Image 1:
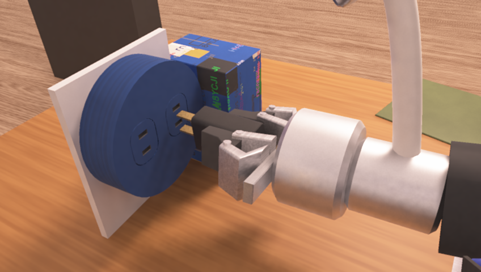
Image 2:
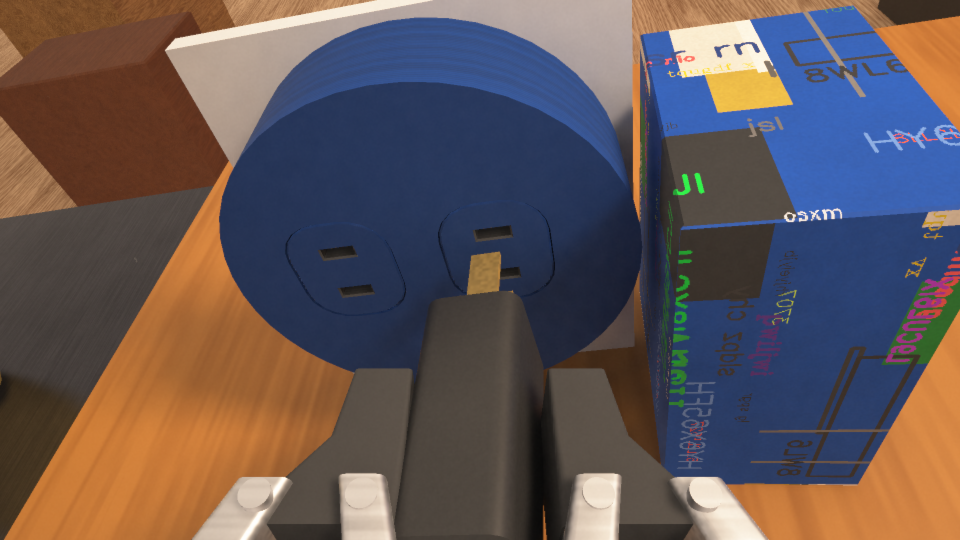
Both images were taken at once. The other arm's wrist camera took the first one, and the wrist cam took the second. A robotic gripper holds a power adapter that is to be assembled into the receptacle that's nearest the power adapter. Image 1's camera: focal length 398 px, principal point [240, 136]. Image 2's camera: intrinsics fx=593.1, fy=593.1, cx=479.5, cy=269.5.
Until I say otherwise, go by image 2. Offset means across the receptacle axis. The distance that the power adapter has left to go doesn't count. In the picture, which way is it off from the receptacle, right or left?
left

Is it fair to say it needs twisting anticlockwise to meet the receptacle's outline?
No

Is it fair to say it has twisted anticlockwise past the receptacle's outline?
Yes

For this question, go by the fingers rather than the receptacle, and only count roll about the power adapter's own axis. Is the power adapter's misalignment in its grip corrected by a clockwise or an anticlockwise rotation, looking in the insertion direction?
Clockwise

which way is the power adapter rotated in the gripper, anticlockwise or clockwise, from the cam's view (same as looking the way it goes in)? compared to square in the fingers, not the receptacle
anticlockwise

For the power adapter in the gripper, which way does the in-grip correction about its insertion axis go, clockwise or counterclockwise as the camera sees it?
clockwise

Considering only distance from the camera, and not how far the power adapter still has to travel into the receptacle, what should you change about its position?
Move it closer to the camera

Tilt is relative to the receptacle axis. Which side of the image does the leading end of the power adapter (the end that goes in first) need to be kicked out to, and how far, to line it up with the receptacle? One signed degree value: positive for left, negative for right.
3°

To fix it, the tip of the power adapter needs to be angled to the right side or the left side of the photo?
It needs to be angled to the left side.

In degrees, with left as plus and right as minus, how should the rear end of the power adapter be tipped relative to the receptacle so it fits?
-3°
